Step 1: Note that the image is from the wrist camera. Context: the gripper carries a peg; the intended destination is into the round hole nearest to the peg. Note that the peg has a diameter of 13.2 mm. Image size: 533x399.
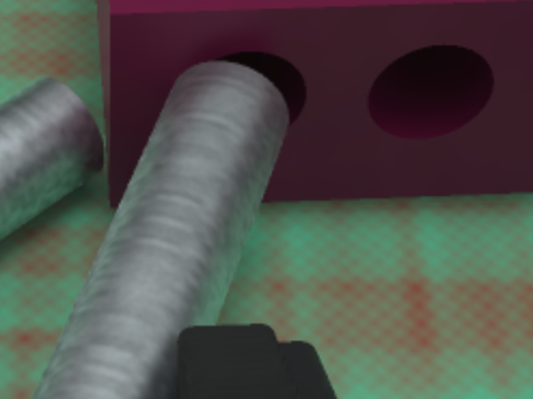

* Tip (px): (229, 110)
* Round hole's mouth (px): (244, 100)
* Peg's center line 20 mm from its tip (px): (175, 241)
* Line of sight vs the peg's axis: 43°
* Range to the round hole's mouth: 15.5 cm
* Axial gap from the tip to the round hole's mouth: 2.5 mm
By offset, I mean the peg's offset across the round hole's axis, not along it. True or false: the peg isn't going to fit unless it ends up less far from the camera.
False
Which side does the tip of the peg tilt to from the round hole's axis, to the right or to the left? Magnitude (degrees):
21° right
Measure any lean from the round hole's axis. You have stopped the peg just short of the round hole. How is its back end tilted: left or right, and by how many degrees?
Left, 21°
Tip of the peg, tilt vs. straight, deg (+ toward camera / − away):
-5°
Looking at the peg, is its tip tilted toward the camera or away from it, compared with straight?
away
